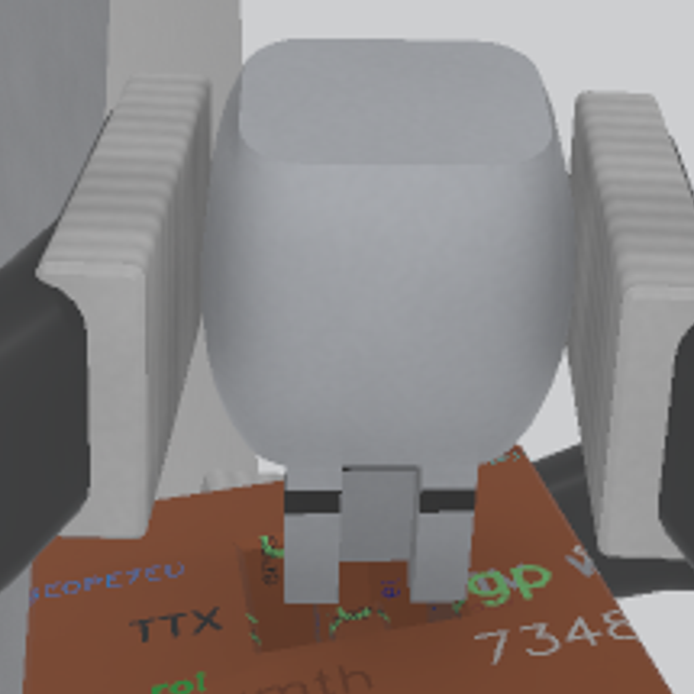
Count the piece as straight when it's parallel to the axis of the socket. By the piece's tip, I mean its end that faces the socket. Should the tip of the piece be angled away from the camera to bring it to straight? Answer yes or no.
no

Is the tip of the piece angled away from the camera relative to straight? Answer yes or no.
yes

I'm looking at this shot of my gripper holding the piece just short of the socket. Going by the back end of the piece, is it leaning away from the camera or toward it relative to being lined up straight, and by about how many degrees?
Toward the camera, 20°

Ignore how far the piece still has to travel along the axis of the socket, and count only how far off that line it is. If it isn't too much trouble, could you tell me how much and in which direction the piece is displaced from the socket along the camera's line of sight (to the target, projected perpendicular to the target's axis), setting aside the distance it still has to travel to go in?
1.0 mm away from the camera

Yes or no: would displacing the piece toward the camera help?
Yes

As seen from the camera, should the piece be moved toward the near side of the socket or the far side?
near

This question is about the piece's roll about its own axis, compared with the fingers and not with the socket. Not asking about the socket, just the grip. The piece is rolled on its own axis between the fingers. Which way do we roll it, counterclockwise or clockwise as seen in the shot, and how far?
Clockwise, 4°

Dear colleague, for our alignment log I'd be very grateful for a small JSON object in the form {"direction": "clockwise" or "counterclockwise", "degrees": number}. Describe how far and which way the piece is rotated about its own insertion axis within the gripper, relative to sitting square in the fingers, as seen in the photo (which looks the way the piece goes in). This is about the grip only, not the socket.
{"direction": "counterclockwise", "degrees": 4}

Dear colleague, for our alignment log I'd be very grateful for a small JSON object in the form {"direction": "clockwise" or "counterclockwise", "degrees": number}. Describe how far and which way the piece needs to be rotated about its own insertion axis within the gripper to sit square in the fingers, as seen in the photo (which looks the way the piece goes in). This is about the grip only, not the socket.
{"direction": "clockwise", "degrees": 4}

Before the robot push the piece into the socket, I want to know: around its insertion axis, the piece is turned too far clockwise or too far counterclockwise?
Too far clockwise

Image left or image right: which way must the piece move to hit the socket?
Image left

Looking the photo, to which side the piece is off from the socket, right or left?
Right

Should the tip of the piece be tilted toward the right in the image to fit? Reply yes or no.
yes

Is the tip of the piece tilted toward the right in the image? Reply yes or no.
no

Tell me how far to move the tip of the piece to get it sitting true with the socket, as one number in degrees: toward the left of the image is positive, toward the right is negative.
-5°
